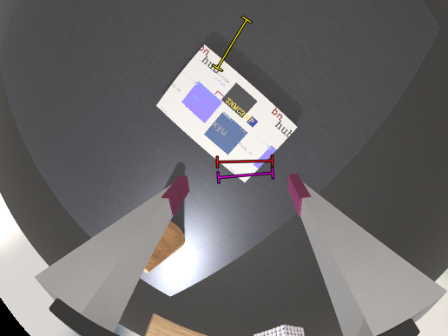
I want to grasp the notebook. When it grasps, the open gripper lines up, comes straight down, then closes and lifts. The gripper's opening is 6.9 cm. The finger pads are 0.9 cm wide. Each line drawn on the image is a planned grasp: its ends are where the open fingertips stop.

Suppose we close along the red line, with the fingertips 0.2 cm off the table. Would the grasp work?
No.
